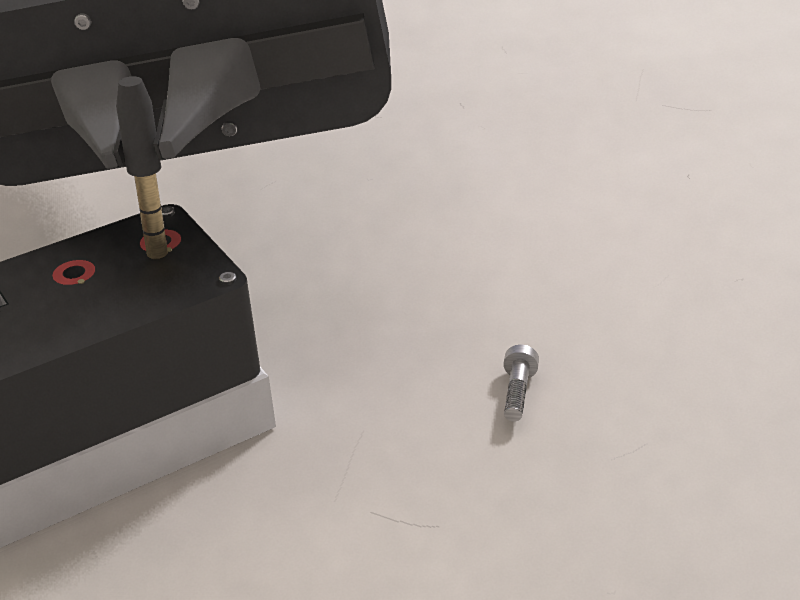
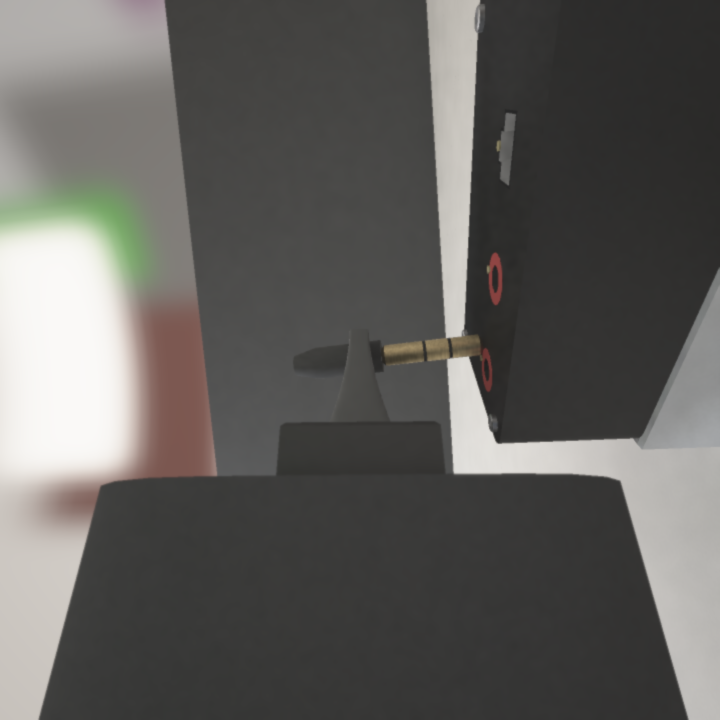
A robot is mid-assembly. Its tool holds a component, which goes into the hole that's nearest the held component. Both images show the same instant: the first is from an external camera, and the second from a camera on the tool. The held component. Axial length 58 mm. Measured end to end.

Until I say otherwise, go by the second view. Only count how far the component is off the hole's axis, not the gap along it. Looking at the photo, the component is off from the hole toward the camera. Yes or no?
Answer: No
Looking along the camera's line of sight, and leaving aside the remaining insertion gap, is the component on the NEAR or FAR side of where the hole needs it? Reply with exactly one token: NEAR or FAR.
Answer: FAR
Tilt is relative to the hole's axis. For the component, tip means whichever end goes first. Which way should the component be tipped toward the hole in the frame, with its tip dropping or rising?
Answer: dropping
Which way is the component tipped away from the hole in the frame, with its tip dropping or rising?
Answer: rising
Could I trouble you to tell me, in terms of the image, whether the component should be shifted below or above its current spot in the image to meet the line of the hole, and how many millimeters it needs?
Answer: Below, 7.5 mm
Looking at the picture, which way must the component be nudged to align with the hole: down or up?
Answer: Down
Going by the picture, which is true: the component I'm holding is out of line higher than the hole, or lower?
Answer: higher
